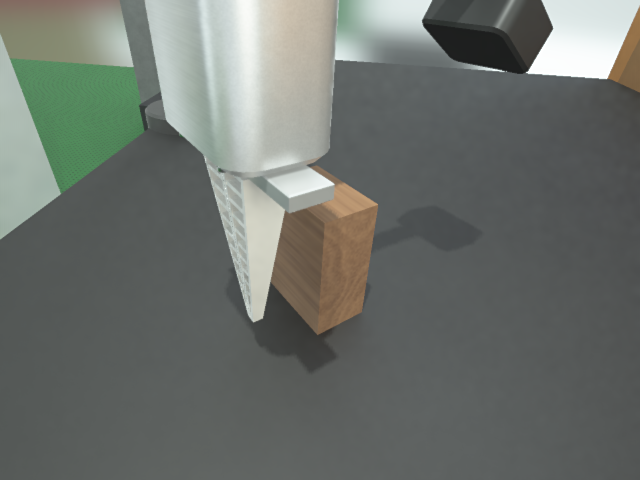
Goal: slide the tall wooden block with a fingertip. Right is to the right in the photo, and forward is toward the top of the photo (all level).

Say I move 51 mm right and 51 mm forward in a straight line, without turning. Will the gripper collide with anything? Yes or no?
Yes
